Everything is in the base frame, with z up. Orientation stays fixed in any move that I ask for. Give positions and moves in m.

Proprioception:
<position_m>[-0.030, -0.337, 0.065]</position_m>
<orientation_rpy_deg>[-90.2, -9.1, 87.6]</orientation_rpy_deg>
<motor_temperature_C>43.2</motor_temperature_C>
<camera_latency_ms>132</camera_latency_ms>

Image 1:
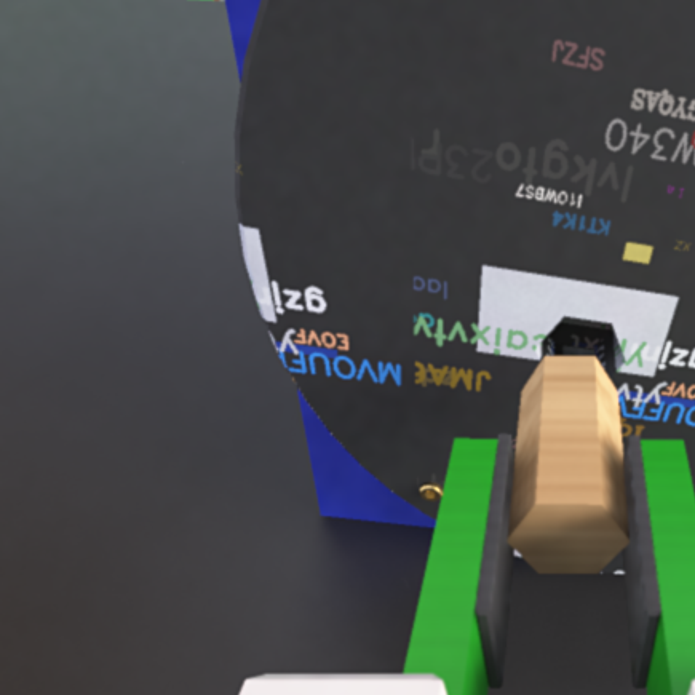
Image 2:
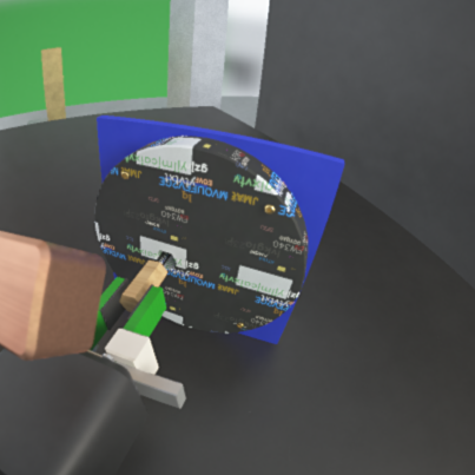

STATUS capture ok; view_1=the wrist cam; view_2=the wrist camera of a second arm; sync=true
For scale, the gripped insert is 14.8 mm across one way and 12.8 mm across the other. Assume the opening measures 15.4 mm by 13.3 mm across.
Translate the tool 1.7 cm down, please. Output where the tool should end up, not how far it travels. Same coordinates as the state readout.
[-0.030, -0.337, 0.048]
